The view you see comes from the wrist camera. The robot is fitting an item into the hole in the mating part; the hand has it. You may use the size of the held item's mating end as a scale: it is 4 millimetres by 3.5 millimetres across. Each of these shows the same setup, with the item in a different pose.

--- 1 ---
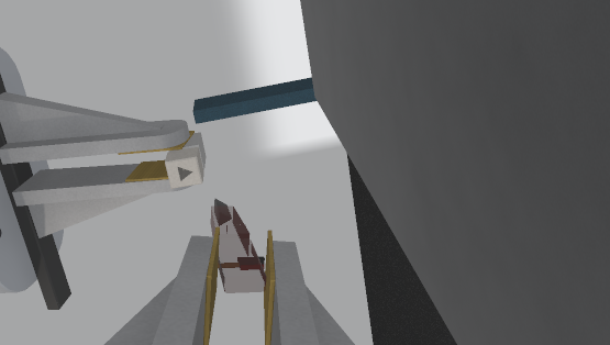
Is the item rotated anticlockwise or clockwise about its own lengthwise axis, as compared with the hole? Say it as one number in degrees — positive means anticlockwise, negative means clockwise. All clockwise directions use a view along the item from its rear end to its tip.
-13

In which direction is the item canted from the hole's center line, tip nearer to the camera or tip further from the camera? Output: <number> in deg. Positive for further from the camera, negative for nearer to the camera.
8

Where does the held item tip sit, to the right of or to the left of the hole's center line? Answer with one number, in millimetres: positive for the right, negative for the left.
11.2

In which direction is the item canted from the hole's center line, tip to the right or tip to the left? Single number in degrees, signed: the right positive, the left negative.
-8

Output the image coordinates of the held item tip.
(218, 204)

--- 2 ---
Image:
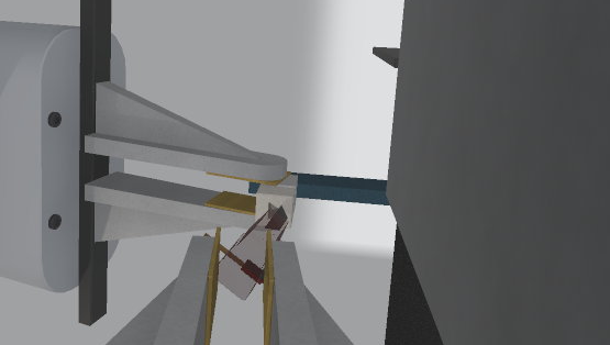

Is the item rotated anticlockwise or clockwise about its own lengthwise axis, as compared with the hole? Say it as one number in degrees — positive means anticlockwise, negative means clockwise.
-30

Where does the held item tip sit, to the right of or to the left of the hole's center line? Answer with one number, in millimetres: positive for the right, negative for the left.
2.1

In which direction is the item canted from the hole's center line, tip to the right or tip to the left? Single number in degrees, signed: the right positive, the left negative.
8

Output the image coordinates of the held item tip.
(281, 212)

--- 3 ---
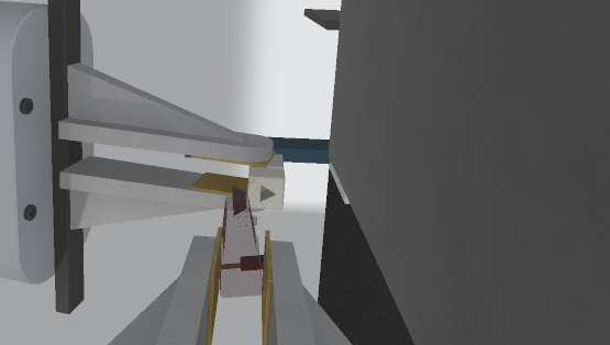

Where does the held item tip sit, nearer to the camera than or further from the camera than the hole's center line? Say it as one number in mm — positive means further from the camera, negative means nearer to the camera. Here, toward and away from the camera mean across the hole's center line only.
-0.4

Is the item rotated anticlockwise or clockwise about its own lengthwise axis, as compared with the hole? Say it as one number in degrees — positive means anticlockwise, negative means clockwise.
7

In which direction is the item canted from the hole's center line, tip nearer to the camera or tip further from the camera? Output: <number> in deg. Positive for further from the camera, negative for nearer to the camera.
-4

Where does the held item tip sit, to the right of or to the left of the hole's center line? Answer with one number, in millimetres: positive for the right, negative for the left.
-8.0

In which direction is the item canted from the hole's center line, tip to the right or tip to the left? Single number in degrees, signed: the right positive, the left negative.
-4

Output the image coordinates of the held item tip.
(236, 191)

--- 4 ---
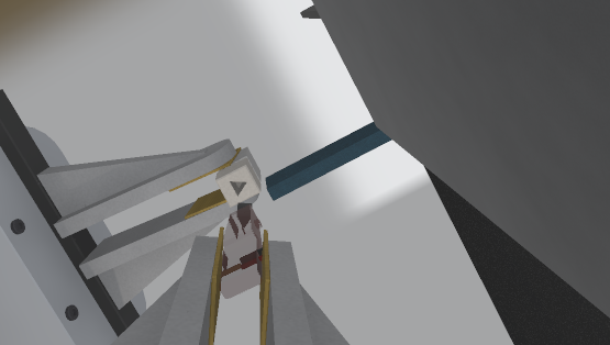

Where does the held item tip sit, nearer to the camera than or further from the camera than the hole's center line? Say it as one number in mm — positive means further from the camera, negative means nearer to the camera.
3.5

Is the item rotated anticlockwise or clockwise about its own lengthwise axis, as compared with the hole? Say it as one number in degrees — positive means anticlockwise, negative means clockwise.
-1

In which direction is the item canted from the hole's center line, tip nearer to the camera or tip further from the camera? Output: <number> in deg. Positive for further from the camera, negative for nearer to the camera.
0

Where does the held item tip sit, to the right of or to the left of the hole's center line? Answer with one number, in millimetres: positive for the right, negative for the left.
2.4

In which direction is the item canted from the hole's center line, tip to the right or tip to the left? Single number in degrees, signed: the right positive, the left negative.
0

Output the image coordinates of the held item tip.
(244, 206)

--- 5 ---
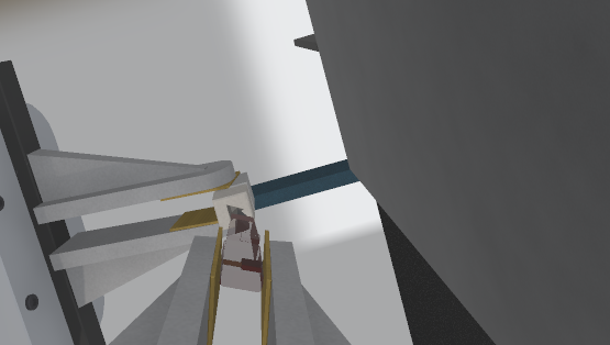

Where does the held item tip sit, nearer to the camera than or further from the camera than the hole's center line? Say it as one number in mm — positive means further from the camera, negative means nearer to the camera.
0.1

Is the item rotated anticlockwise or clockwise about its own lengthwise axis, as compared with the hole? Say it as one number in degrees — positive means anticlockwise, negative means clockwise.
-26

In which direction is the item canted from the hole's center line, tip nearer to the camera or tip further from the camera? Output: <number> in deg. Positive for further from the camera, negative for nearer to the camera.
3

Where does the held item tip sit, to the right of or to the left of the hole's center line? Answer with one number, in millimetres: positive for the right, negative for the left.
2.0

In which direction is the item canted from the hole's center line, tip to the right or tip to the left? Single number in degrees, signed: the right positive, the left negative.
-1

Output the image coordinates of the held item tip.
(240, 215)

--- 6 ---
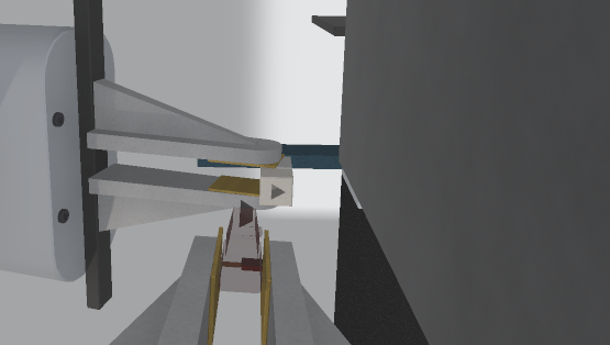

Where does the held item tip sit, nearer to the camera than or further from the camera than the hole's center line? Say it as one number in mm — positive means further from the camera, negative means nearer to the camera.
-1.4

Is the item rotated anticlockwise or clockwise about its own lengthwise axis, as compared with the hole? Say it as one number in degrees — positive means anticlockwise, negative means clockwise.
-2

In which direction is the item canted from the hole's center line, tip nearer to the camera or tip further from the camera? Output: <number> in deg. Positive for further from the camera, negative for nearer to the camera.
2

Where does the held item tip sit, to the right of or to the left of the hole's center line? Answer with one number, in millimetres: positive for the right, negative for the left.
-9.0

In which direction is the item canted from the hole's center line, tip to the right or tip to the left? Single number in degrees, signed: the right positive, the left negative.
-1

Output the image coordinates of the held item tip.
(244, 206)

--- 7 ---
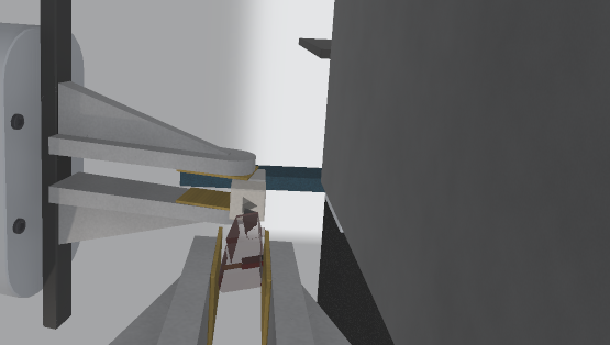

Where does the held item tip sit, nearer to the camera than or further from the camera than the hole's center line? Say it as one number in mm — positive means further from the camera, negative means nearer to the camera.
0.8

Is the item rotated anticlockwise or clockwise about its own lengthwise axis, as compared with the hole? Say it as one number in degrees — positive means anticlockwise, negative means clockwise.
14

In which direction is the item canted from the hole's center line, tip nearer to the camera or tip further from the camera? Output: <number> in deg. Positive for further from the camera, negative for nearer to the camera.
3

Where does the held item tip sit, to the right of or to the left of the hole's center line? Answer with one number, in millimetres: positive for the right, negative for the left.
0.9

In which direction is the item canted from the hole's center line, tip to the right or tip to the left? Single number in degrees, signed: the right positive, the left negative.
2

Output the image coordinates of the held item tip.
(250, 213)

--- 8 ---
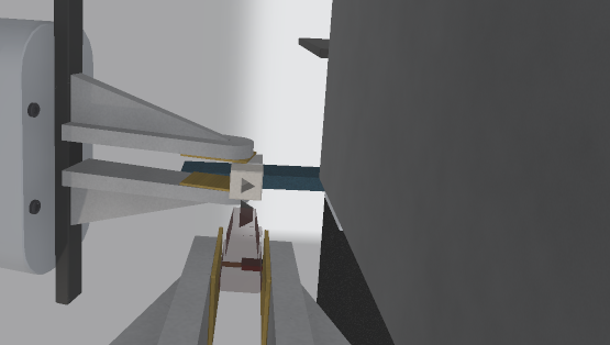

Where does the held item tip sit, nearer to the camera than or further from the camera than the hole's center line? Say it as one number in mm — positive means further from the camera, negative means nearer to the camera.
0.0

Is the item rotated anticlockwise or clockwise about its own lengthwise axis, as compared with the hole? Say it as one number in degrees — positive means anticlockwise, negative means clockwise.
0

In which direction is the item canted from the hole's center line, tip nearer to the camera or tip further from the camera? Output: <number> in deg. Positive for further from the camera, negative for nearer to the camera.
0

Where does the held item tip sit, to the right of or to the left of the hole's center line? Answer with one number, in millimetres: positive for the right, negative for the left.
0.0

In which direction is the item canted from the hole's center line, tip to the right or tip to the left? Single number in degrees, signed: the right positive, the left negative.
0

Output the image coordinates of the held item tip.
(244, 206)
